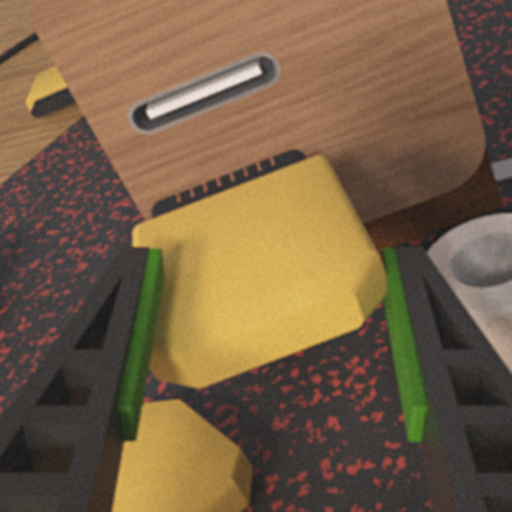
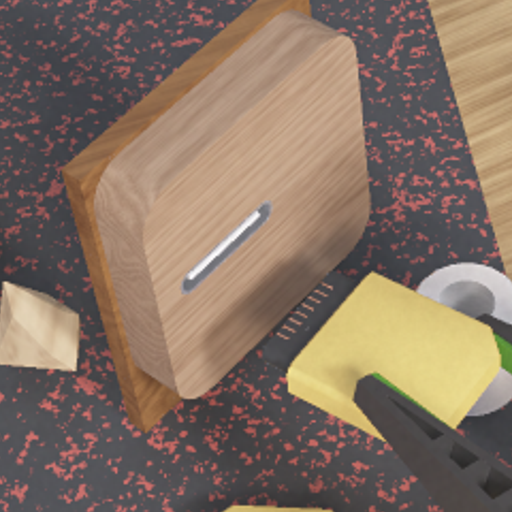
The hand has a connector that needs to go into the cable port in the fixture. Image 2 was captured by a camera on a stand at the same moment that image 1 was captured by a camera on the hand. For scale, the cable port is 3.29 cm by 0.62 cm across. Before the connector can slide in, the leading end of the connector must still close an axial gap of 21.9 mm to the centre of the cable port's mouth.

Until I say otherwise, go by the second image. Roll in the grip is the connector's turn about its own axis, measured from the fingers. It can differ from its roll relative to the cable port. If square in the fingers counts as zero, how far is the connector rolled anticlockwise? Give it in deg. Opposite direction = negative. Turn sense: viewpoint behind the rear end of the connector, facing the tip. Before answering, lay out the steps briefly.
Across its tip, its midline runs from (261, 357) to (333, 274)
Square in the fingers, that would run from (261, 341) to (332, 289)
So it's rolled about 19° anticlockwise
So: 19
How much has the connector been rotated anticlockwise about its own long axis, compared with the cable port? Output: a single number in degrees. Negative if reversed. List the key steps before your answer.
Across its tip, its midline runs from (261, 357) to (333, 274)
Matched to the cable port, that would run from (261, 359) to (333, 271)
So it's rolled about 3° clockwise
So: -3
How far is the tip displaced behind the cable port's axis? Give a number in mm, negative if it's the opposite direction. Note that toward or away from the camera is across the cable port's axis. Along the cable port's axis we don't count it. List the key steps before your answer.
The second image: tip at (298, 314), cable port at (227, 247)
The first image: tip at (229, 186), cable port at (203, 94)
Let g be the gap along the axis, d the offset away from the second image's camera, and s the offset downward in the second image
s ≈ 5.0 mm
In the second image it looks 24.1 mm out along the axis: 0.87 g + 0.49 d = 24.1
In the first image it looks 5.0 mm across the axis (right is positive): 0.8 d - 0.61 s = 5.0
Solving: g = 22.0 mm, d = 10.1 mm
So: 10.1
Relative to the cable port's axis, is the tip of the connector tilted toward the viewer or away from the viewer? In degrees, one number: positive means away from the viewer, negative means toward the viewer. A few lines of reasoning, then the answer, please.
Tip at (298, 314)
50 mm back along its center line: (470, 399)
If it were straight, that would be at (457, 415)
The difference has a component of 3.9 px away from the viewer
At about 1.55 px/mm, that's 3.9 / 1.55 = 2.5 mm
Its rear end leans asin(2.5 / 50) = 3° that way, so its tip points toward the viewer
So: -3
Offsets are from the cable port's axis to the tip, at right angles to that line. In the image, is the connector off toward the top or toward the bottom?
Bottom
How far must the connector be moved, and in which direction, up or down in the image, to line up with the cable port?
5.0 mm up
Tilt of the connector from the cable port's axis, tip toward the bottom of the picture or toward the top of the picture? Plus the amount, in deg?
Down, 6°
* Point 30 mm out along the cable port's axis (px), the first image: (203, 160)
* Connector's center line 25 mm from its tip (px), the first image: (247, 252)
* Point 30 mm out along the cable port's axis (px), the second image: (318, 303)
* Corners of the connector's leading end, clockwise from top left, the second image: (333, 266), (334, 281), (262, 364), (260, 349)
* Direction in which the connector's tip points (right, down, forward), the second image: [-0.80, -0.37, 0.46]
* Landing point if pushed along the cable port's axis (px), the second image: (233, 274)
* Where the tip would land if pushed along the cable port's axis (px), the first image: (226, 137)
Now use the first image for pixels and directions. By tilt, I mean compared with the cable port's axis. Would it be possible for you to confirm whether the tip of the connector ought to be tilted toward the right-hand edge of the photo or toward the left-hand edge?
It ought to be tilted toward the right-hand edge.
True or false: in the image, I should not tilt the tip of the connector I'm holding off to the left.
True
